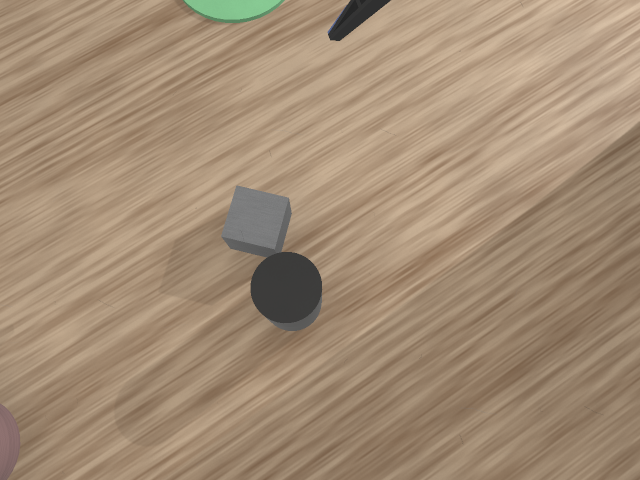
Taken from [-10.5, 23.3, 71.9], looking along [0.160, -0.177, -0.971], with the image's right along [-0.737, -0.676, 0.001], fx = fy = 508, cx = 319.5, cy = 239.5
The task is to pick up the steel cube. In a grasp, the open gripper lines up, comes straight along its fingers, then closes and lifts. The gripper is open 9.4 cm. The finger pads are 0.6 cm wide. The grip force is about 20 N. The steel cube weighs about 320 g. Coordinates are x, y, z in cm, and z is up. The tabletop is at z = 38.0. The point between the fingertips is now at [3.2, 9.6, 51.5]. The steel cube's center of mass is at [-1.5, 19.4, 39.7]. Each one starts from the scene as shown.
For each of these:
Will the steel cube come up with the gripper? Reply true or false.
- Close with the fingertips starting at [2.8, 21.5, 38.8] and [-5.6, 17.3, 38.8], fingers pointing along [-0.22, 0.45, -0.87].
true
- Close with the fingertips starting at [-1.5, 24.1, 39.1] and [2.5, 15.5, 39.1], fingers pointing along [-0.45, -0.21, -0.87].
false
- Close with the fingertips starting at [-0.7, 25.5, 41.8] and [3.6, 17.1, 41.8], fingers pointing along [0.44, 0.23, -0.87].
false
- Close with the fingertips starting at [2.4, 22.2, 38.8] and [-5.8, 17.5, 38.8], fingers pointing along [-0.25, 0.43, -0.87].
true
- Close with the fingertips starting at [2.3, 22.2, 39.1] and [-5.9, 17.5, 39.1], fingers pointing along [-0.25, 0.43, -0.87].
true
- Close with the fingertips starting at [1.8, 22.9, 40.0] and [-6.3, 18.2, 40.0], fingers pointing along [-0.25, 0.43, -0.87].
true
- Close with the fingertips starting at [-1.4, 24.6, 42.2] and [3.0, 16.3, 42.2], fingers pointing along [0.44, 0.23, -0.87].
false
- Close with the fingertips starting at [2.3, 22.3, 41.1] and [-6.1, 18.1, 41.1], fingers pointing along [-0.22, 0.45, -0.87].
true
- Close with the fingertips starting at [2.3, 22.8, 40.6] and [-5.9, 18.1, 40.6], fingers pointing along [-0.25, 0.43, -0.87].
true
